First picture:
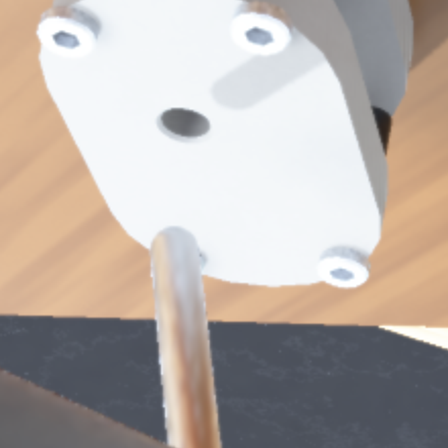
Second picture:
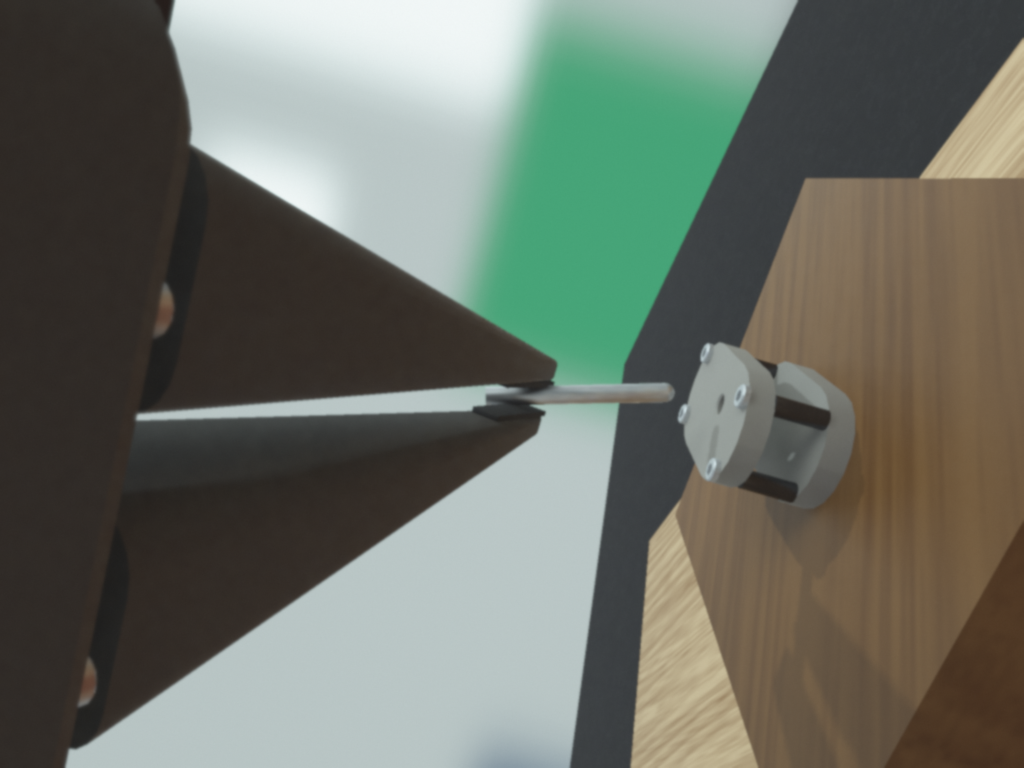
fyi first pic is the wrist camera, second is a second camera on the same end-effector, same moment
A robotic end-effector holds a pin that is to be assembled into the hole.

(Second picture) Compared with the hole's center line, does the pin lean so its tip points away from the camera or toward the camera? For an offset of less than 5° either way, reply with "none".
none
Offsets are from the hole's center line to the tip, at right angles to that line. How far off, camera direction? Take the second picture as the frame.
2 mm too far from the camera.
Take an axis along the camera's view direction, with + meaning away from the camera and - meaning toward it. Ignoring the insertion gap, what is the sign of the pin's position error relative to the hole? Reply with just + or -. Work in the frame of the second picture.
+
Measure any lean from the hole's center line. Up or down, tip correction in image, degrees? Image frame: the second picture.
Down 17°
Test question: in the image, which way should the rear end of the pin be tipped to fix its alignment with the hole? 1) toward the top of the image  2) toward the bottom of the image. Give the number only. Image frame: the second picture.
1
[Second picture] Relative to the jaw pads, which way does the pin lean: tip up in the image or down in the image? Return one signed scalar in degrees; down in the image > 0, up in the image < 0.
-17
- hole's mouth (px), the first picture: [185, 126]
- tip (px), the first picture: [172, 231]
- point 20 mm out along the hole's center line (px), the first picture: [146, 295]
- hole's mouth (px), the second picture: [719, 404]
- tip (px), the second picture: [674, 392]
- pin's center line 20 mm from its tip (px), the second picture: [595, 394]
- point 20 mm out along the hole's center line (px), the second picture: [644, 383]
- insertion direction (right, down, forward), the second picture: [0.96, 0.27, 0.01]
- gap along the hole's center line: 12 mm
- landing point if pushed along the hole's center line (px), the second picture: [717, 405]
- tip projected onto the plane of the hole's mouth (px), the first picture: [194, 134]
